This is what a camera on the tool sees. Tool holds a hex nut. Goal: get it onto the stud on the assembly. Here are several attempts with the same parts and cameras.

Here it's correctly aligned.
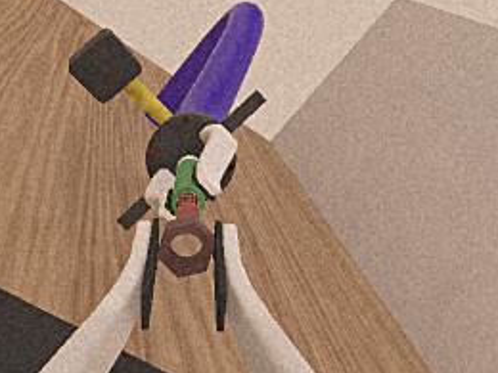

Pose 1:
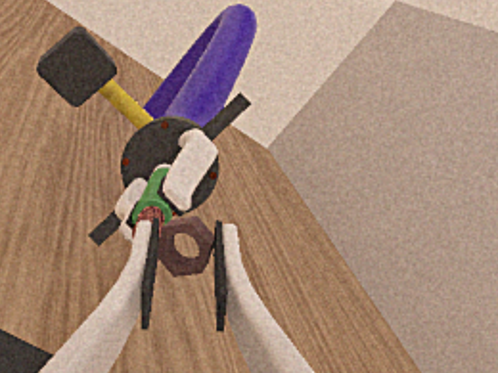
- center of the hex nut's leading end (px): (189, 241)
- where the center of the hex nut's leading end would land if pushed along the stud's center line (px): (189, 236)
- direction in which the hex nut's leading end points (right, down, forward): [0.24, -0.07, 0.97]

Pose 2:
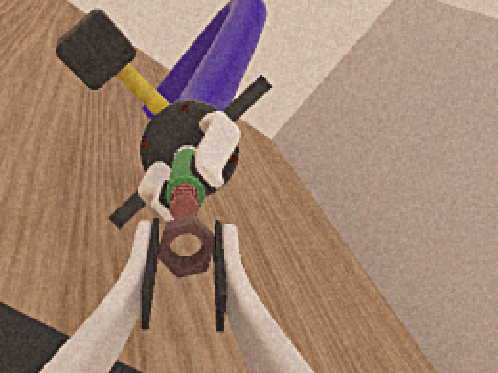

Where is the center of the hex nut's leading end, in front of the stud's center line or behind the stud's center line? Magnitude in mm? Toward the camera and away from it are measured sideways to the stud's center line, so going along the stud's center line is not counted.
behind, 9 mm

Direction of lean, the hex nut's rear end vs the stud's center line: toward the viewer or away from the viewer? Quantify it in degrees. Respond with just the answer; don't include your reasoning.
away, 1 degree
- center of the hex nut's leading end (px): (185, 240)
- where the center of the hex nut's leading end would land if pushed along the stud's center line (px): (186, 236)
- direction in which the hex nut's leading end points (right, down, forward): [-0.08, -0.12, 0.99]

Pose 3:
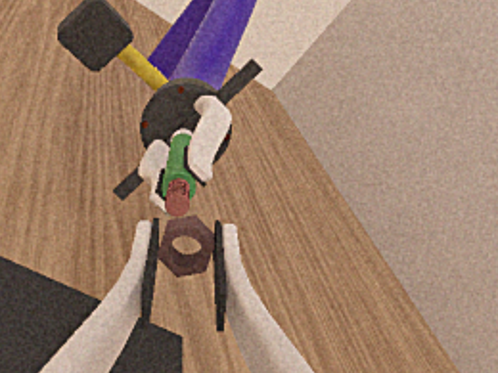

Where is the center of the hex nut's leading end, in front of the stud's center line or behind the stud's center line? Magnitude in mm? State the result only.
0 mm
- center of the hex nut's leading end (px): (187, 239)
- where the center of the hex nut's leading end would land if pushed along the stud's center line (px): (188, 205)
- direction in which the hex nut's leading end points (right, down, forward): [0.05, -0.23, 0.97]

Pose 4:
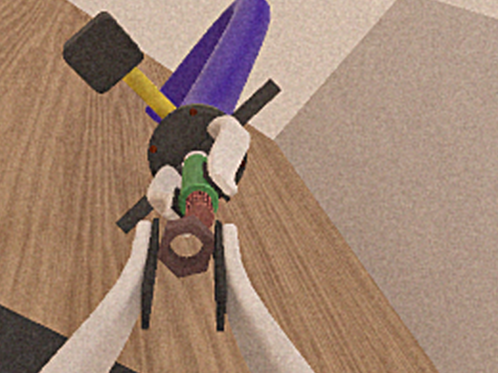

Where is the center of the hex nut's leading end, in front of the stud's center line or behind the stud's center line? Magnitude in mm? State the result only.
behind, 7 mm

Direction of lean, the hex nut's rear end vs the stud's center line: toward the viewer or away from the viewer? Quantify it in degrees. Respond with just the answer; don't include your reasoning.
0 degrees
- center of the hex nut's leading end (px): (186, 241)
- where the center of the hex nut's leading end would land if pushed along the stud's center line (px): (186, 239)
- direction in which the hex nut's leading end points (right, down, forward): [-0.03, -0.10, 0.99]

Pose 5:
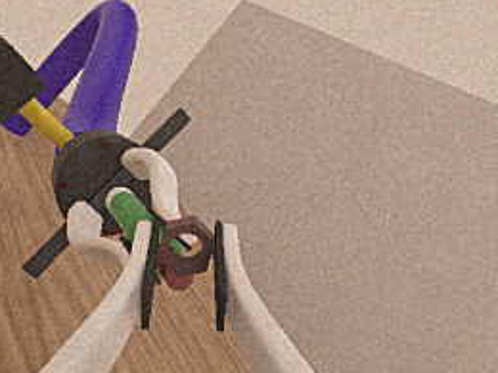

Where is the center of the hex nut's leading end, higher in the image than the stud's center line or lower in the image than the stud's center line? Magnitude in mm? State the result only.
higher, 14 mm
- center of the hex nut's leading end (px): (186, 241)
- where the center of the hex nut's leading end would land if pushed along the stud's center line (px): (183, 237)
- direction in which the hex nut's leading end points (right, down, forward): [-0.03, -0.10, 0.99]

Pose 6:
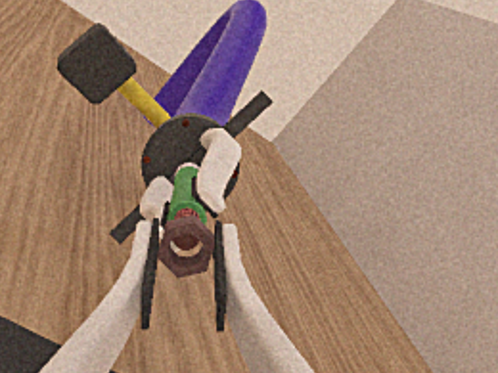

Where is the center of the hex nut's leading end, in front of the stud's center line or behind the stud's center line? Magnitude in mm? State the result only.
0 mm

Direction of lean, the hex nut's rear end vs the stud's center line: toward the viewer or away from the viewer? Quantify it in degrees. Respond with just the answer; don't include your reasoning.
0 degrees
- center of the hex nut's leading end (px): (186, 241)
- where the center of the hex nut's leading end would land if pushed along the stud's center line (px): (186, 236)
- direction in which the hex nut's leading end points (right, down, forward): [-0.03, -0.10, 0.99]

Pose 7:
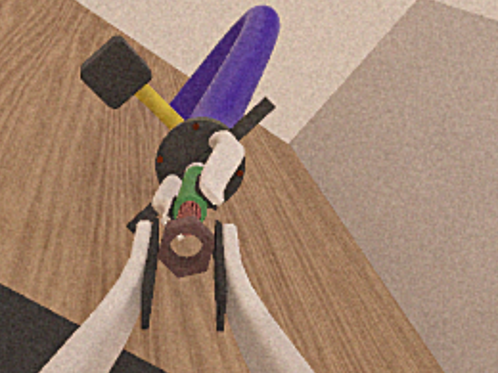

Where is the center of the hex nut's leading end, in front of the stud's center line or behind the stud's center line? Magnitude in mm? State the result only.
in front, 4 mm
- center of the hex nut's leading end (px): (186, 241)
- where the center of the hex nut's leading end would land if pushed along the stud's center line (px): (191, 214)
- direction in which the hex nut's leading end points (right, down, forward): [-0.03, -0.10, 0.99]
